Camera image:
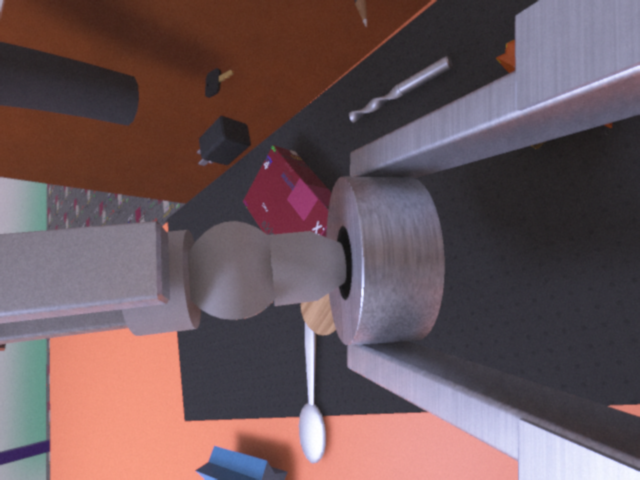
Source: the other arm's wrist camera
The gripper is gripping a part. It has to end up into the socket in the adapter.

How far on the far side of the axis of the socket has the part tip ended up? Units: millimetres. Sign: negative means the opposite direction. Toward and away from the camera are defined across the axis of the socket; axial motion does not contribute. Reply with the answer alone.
-0.1
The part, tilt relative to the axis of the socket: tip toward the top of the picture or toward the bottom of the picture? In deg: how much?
4° up
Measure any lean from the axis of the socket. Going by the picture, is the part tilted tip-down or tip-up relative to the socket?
tip-up
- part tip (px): (341, 262)
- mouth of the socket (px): (343, 262)
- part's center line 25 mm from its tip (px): (275, 269)
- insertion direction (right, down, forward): [0.99, -0.02, 0.16]
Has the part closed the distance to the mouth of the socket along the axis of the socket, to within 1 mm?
yes
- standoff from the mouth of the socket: 0.9 mm
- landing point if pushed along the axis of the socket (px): (343, 262)
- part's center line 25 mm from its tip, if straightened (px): (275, 264)
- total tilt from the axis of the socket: 4°
